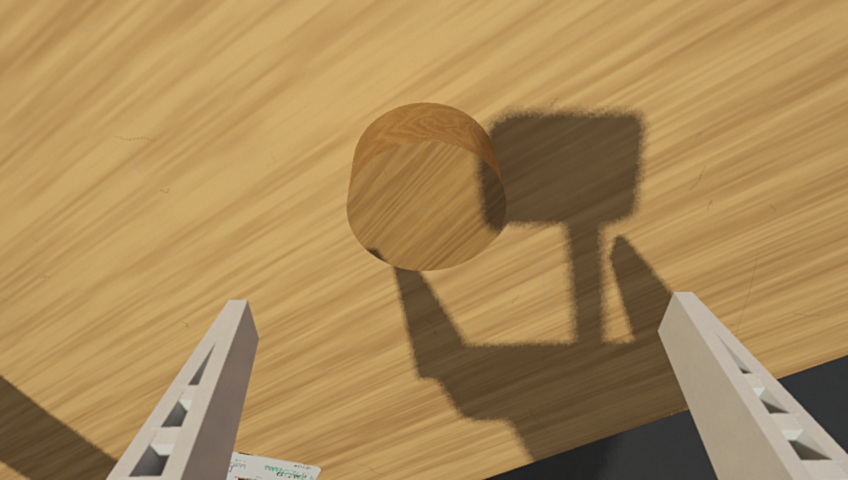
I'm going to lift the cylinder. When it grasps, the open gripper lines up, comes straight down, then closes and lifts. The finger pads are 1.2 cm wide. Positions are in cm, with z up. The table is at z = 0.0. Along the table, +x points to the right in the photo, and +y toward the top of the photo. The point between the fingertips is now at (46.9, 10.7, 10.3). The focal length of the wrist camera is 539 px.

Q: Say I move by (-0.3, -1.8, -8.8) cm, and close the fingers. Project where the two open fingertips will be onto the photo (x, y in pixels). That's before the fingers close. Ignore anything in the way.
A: (307, 170) and (552, 167)

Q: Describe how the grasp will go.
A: It's held firmly, and lifts cleanly.
